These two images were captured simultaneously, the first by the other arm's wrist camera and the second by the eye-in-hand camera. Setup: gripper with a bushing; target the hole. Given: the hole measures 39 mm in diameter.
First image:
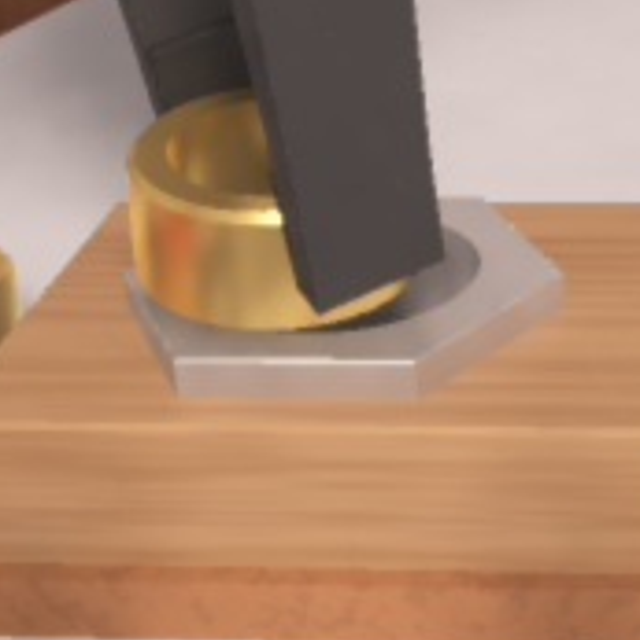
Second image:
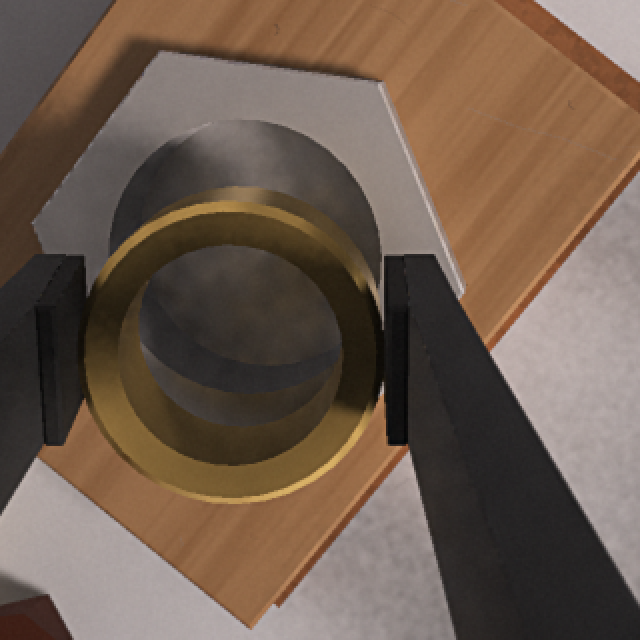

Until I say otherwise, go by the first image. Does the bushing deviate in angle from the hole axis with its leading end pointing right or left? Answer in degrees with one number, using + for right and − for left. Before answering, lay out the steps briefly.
Leading end at (281, 252)
10 mm back along its center line: (277, 188)
If it were straight, that would be at (273, 185)
The difference has a component of 3.8 px right
At about 7.6 px/mm, that's 3.8 / 7.6 = 0.5 mm
Its back end leans asin(0.5 / 10) = 3° that way, so its leading end points left
=> -3
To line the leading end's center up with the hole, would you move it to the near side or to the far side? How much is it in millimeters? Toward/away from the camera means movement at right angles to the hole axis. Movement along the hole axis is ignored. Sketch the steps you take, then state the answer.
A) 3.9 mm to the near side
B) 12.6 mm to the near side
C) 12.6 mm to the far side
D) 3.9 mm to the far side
The first image: leading end at (281, 252), hole at (340, 270)
The second image: leading end at (241, 326), hole at (243, 257)
Let g be the gap along the axis, d the offset away from the first image's camera, and s the offset to the right in the first image
s ≈ -7.7 mm
In the first image it looks 3.2 mm out along the axis: 0.91 g + 0.41 d + 0.01 s = 3.2
In the second image it looks 7.0 mm across the axis (down is positive): -0.89 d - 0.46 s = 7.0
Solving: g = 5.4 mm, d = -3.9 mm
=> D
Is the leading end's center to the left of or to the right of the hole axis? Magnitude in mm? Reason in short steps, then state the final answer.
Leading end at (281, 252), hole at (340, 270)
Gap along the axis ≈ 5.3 mm
Pushed straight in, it lands at (285, 288)
Its miss has a component of 56.9 px left
Scale that way ≈ 7.35 px/mm
Offset = 56.9 / 7.35 = 7.7 mm
=> Left, 7.7 mm
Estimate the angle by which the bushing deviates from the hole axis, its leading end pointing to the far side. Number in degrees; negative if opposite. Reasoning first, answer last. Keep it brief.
Leading end at (281, 252)
10 mm back along its center line: (277, 188)
If it were straight, that would be at (273, 185)
The difference has a component of 3.2 px to the near side
At about 2.77 px/mm, that's 3.2 / 2.77 = 1.2 mm
Its back end leans asin(1.2 / 10) = 7° that way, so its leading end points to the far side
=> 7
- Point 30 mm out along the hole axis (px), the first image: (320, 67)
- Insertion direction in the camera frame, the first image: [0.04, 0.93, 0.37]
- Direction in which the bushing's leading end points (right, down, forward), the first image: [-0.03, 0.89, 0.46]
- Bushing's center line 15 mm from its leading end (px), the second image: (231, 353)
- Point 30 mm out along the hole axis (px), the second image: (191, 301)
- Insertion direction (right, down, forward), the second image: [0.13, -0.10, 0.99]
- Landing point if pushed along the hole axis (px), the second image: (248, 318)
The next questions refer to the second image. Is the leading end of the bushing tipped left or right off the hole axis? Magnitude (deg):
Left, 7°
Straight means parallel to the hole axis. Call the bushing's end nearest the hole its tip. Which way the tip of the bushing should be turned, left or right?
It should be turned to the right.
